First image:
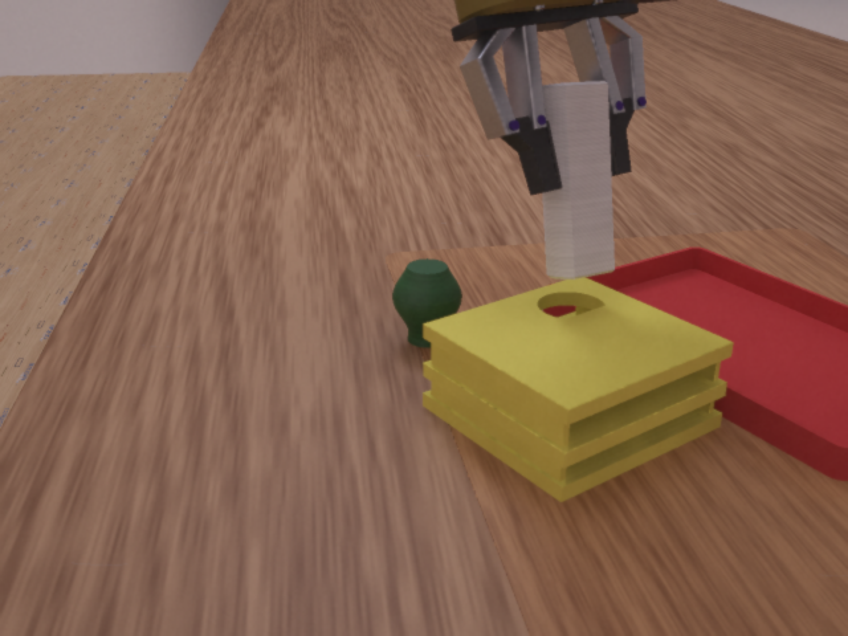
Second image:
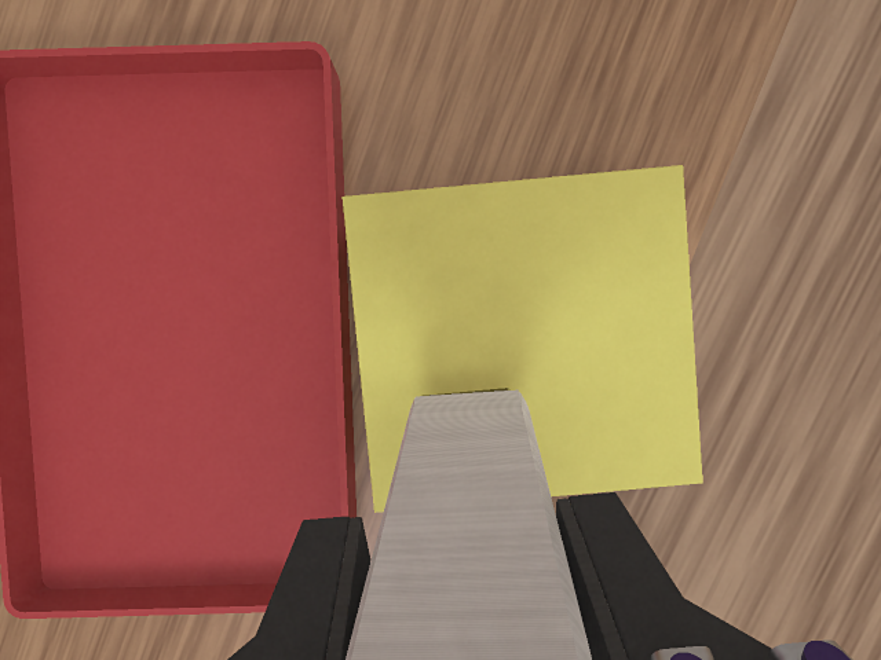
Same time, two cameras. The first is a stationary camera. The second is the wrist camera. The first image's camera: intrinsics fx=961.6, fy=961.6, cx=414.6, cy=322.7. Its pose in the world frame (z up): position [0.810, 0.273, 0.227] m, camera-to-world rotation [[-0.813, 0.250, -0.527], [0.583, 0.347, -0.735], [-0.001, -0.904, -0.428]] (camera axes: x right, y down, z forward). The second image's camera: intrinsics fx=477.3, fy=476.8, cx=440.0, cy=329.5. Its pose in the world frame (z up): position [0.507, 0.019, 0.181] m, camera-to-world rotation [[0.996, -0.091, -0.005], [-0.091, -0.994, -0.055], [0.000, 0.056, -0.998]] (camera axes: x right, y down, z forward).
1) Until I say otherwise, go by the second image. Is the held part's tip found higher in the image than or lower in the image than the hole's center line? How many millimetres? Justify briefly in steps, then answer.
Tip at [469, 422], hole at [467, 423]
Gap along the axis ≈ 17.2 mm
Pushed straight in, it lands at [465, 408]
Its miss has a component of 15.0 px toward the top of the picture
Scale that way ≈ 3.38 px/mm
Offset = 15.0 / 3.38 = 4.4 mm
=> 4.4 mm higher
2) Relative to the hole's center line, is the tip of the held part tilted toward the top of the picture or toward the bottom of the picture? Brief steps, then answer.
Tip at [469, 422]
50 mm back along its center line: [468, 578]
If it were straight, that would be at [489, 504]
The difference has a component of 79.7 px toward the bottom of the picture
At about 6.3 px/mm, that's 79.7 / 6.3 = 12.7 mm
Its back end leans asin(12.7 / 50) = 15° that way, so its tip points toward the top of the picture
=> Up
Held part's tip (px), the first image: [581, 274]
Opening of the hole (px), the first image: [571, 305]
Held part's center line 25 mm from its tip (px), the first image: [578, 219]
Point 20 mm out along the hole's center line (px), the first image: [574, 265]
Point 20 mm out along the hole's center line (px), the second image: [471, 442]
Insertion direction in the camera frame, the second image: [0.00, -0.06, 1.00]
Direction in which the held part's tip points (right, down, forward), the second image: [0.06, -0.31, 0.95]
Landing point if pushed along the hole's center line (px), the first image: [578, 308]
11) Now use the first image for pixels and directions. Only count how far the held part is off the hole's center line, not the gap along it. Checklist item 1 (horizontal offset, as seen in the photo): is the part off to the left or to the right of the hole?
Right
